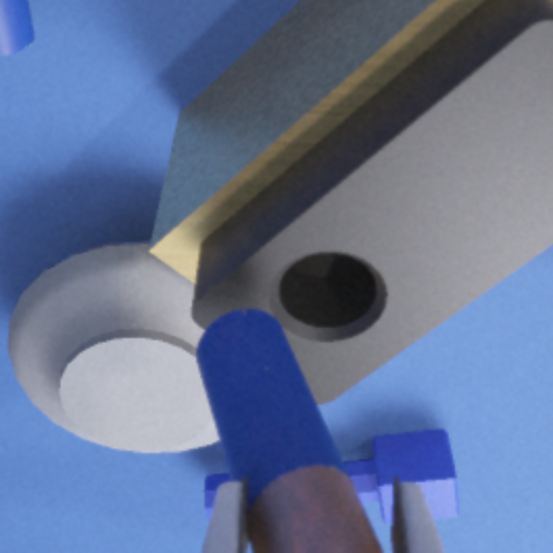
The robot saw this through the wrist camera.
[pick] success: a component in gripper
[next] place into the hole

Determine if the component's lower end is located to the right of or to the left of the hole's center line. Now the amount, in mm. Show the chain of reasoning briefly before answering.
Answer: Tip at [240, 346], hole at [328, 297]
Gap along the axis ≈ 6.9 mm
Pushed straight in, it lands at [242, 314]
Its miss has a component of 86.0 px left
Scale that way ≈ 6.13 px/mm
Offset = 86.0 / 6.13 = 14.0 mm
So: left, 14.0 mm
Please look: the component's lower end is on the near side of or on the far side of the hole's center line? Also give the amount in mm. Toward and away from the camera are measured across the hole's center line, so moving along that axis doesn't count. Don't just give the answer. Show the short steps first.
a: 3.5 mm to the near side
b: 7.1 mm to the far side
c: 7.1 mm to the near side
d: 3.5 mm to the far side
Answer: Tip at [240, 346], hole at [328, 297]
Gap along the axis ≈ 6.9 mm
Pushed straight in, it lands at [242, 314]
Its miss has a component of 16.4 px to the far side
Scale that way ≈ 4.66 px/mm
Offset = 16.4 / 4.66 = 3.5 mm
So: d
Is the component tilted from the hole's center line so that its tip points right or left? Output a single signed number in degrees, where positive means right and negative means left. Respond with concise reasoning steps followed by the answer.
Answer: Tip at [240, 346]
30 mm back along its center line: [295, 495]
If it were straight, that would be at [229, 526]
The difference has a component of 66.8 px right
At about 7.96 px/mm, that's 66.8 / 7.96 = 8.4 mm
Its back end leans asin(8.4 / 30) = 16° that way, so its tip points left
So: -16
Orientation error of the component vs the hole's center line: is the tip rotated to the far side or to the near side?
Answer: far side
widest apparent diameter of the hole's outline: 99 px
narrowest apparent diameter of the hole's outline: 76 px
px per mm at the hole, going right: 6.2
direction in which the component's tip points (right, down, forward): [-0.28, -0.32, 0.91]
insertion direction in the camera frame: [-0.01, -0.45, 0.89]
